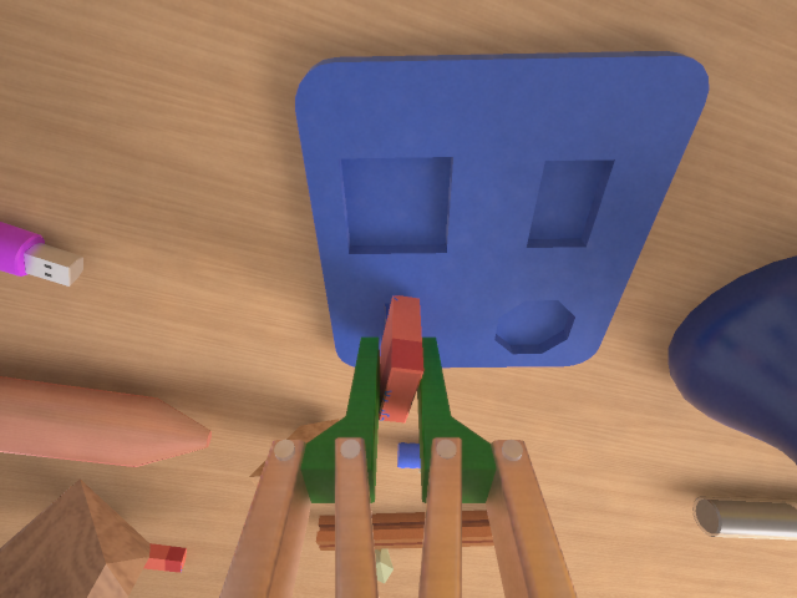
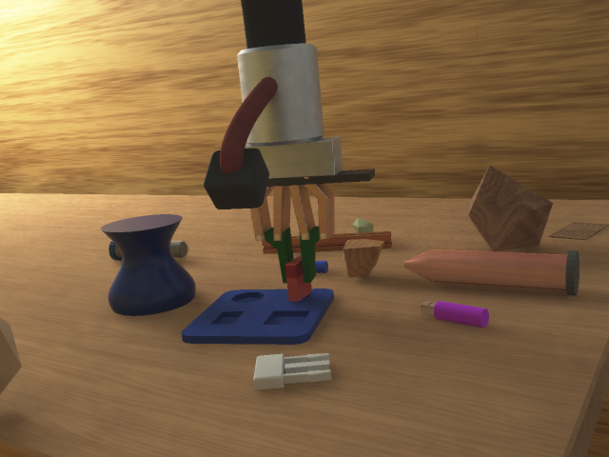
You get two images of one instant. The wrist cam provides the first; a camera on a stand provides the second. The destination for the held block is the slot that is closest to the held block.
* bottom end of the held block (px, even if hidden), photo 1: [399, 322]
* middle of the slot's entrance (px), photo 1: [399, 330]
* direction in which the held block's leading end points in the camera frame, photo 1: [0.00, -0.65, 0.76]
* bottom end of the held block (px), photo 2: [300, 297]
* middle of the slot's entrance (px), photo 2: [302, 296]
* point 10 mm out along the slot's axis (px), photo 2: [301, 285]
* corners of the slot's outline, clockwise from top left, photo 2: [300, 291], [311, 291], [304, 302], [292, 302]
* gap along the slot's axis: 1.4 mm
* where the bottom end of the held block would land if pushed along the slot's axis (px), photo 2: [300, 298]
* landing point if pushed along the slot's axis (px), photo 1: [399, 319]

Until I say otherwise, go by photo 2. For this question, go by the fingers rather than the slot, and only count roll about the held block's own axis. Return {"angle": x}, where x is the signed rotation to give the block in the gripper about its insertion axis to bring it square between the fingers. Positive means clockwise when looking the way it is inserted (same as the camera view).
{"angle": -11}

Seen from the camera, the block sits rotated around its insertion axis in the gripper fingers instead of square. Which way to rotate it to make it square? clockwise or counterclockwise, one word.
counterclockwise

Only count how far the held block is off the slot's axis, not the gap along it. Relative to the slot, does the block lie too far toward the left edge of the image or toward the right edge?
It lies too far toward the left edge.

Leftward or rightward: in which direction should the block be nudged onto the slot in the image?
Rightward

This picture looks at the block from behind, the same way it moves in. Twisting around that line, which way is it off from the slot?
Clockwise.

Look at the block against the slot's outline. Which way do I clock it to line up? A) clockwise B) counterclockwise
B

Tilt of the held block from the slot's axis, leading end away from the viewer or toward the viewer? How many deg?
0 degrees

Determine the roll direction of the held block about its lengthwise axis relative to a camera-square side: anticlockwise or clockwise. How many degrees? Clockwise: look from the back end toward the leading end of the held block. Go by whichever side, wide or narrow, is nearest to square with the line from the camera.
clockwise, 28 degrees

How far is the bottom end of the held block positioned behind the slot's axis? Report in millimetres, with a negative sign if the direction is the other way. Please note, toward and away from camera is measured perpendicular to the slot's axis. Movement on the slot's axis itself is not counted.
-5.0

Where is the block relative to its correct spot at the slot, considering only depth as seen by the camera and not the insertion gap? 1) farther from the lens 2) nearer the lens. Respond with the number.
2
